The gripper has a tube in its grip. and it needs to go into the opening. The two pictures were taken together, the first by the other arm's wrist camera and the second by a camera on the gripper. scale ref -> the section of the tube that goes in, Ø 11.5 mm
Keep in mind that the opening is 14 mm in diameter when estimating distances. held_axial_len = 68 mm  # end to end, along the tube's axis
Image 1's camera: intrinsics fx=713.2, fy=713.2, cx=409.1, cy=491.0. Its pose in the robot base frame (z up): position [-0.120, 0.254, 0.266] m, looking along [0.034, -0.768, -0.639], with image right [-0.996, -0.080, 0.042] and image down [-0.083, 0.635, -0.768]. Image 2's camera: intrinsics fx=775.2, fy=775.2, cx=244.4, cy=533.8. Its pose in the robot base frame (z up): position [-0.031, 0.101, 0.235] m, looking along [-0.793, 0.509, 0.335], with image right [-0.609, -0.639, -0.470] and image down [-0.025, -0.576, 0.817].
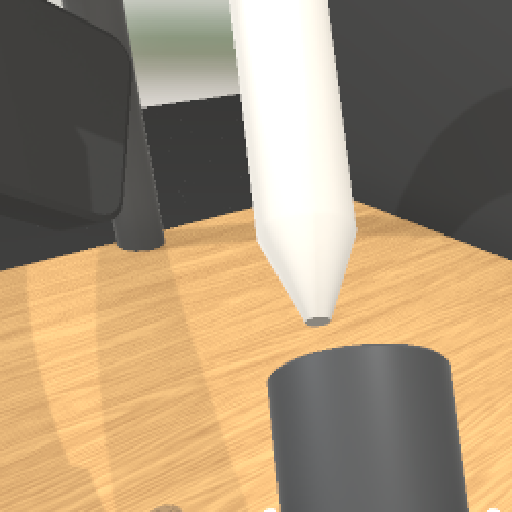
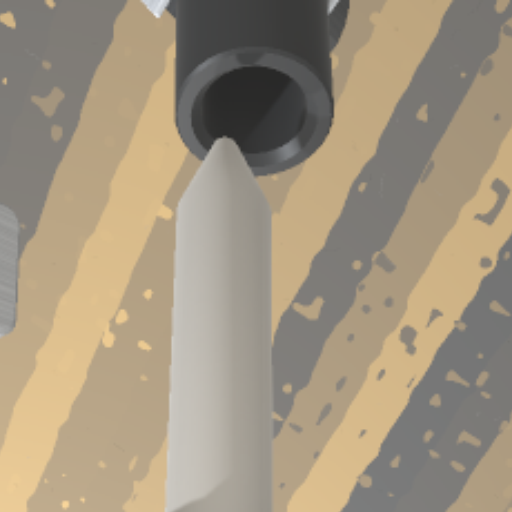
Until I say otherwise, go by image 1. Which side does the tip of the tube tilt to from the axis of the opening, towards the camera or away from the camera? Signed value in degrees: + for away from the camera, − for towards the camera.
1
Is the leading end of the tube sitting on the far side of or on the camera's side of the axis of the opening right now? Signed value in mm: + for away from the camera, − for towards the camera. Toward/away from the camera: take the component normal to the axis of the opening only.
-1.4
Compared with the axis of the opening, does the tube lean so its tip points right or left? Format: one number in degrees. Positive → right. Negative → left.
1
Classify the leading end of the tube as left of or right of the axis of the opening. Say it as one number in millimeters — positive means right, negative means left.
-4.0
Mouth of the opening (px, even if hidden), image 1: (359, 373)
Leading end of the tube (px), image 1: (317, 321)
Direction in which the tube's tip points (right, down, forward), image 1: [0.13, 0.99, -0.11]
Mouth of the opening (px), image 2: (254, 120)
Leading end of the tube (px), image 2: (225, 146)
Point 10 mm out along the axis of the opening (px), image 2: (255, 183)
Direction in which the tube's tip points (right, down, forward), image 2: [0.01, -0.95, 0.30]
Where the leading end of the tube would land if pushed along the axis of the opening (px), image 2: (225, 108)
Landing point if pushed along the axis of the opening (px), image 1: (323, 373)
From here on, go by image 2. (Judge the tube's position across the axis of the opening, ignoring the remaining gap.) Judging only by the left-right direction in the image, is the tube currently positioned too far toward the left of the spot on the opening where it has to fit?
Yes
